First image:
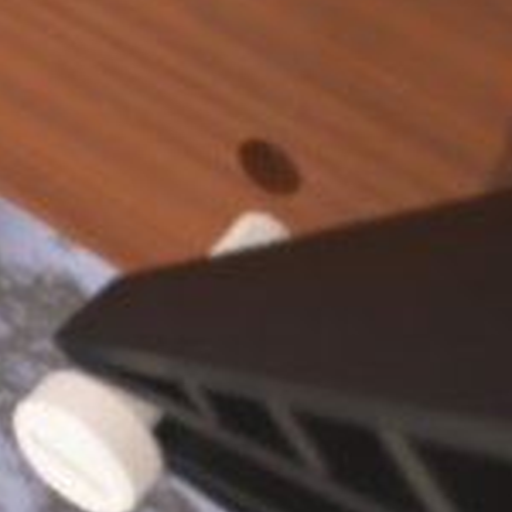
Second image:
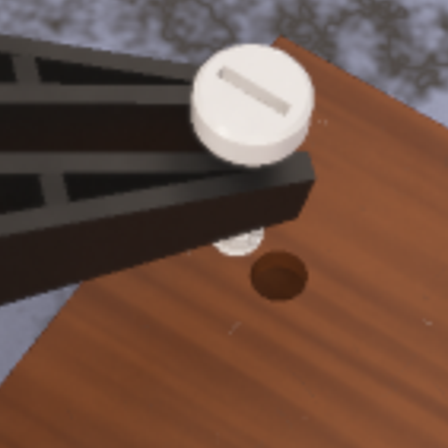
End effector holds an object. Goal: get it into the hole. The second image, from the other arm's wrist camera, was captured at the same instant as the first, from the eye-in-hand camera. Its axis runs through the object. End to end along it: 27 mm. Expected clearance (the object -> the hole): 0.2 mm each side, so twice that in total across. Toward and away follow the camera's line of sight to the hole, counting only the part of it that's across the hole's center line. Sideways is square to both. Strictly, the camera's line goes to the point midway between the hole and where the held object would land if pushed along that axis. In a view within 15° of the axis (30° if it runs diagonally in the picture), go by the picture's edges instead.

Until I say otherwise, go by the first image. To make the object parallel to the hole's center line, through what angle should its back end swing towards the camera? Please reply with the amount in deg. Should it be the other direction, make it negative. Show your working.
Tip at (269, 239)
20 mm back along its center line: (124, 401)
If it were straight, that would be at (136, 402)
The difference has a component of 7.1 px farther from the camera
At about 6.27 px/mm, that's 7.1 / 6.27 = 1.1 mm
Its back end leans asin(1.1 / 20) = 3° that way, so its tip points closer to the camera
=> 3
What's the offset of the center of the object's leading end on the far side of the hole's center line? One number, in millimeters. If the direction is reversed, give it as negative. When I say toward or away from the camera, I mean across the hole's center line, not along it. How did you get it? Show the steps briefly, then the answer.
The first image: tip at (269, 239), hole at (269, 167)
The second image: tip at (235, 233), hole at (278, 276)
Let g be the gap along the axis, d the offset away from the first image's camera, and s the offset to the right in the first image
s ≈ 3.9 mm
In the first image it looks 4.5 mm out along the axis: 0.79 g + 0.61 d - 0.01 s = 4.5
In the second image it looks -4.8 mm across the axis (right is positive): 0.72 d - 0.7 s = -4.8
Solving: g = 8.0 mm, d = -2.9 mm
=> -2.9
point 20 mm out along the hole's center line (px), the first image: (142, 317)
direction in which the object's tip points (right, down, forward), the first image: [0.61, -0.60, 0.52]
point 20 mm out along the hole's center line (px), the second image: (282, 183)
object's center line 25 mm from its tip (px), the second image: (252, 102)
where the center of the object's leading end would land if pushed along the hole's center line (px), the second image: (236, 268)
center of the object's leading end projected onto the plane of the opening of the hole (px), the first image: (317, 181)
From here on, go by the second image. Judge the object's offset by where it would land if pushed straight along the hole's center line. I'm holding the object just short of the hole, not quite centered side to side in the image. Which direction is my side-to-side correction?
Rightward.
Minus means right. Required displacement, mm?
-4.8 mm
